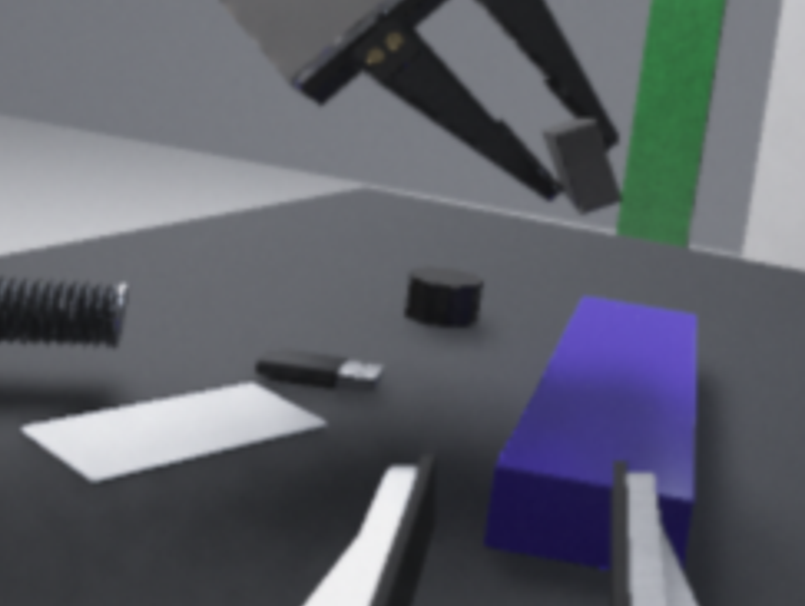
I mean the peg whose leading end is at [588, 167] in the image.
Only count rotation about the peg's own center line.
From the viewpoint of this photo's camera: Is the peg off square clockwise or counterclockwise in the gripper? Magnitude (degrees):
clockwise, 22 degrees
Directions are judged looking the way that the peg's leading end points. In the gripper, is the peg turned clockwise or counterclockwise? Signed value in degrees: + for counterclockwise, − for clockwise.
22
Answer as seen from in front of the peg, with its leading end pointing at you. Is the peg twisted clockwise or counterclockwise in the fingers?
clockwise
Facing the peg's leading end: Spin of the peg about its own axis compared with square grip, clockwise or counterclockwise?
clockwise
